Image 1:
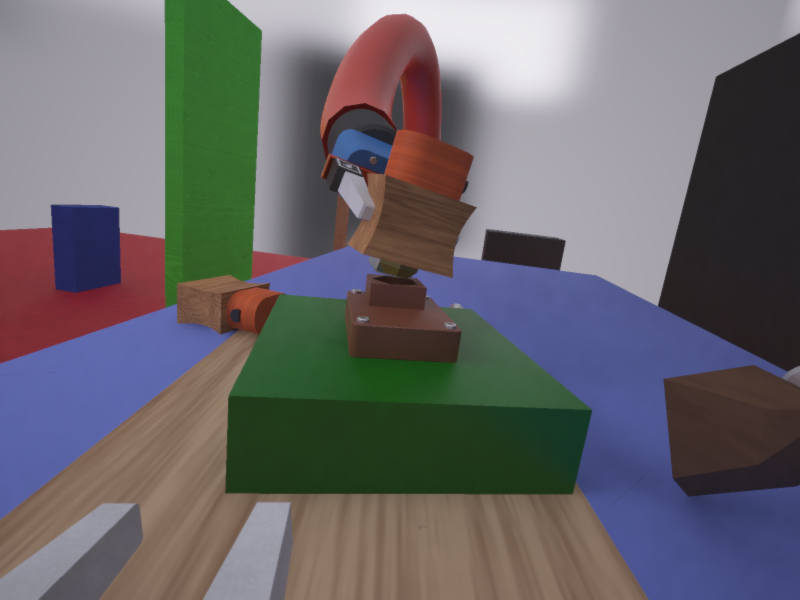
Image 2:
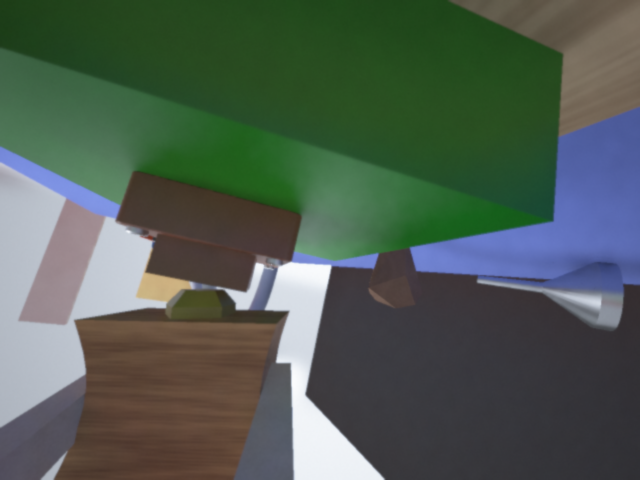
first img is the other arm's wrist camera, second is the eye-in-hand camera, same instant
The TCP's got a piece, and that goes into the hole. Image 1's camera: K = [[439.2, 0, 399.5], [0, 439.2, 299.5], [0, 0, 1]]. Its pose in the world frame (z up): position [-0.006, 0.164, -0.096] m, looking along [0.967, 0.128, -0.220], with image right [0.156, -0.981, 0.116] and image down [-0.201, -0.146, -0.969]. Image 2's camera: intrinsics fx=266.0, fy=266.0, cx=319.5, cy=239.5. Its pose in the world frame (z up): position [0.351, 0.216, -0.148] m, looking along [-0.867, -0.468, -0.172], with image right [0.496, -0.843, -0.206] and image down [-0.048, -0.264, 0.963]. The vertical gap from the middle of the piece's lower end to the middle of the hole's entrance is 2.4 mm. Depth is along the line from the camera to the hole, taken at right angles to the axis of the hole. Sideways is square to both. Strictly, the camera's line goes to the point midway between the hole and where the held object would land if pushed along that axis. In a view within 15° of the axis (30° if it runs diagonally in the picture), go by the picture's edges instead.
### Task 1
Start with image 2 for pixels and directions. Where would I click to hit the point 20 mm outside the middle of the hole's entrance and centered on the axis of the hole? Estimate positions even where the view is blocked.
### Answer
[191, 336]
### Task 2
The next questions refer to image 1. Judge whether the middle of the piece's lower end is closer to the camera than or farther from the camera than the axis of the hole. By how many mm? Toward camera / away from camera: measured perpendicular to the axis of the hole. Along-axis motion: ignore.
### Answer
Can't tell exactly from this view: probably between 4 mm closer and 11 mm farther. A closer look or another angle would help.
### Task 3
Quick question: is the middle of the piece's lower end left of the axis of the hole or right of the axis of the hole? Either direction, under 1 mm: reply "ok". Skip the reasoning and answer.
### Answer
ok
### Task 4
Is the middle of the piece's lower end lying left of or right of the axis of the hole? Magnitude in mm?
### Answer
left, 1 mm
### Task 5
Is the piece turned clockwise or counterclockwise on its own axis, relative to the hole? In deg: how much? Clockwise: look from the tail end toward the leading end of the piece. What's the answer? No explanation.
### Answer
counterclockwise, 13°
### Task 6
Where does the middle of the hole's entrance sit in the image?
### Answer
[395, 280]
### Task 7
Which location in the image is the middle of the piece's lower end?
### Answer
[395, 274]
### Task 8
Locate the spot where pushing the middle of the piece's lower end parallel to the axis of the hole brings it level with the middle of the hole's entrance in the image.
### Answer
[394, 278]
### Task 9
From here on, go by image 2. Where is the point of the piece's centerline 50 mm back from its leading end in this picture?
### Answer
[189, 447]
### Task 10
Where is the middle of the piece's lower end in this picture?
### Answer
[202, 289]
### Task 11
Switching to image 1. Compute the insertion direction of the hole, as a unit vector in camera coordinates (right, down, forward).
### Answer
[-0.12, 0.97, 0.22]
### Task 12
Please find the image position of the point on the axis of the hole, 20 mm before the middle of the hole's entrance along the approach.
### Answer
[399, 246]
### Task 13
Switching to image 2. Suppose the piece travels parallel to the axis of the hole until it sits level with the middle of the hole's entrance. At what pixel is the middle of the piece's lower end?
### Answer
[204, 282]
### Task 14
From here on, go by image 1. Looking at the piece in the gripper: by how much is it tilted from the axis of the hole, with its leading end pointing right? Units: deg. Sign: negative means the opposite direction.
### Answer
-11
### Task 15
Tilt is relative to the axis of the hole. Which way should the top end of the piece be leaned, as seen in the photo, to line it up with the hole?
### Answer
Left
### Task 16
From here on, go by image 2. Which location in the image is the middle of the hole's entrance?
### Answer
[206, 281]
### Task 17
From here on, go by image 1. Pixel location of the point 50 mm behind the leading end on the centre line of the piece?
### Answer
[421, 192]
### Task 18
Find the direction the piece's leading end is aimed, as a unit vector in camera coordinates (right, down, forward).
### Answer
[-0.30, 0.94, 0.17]
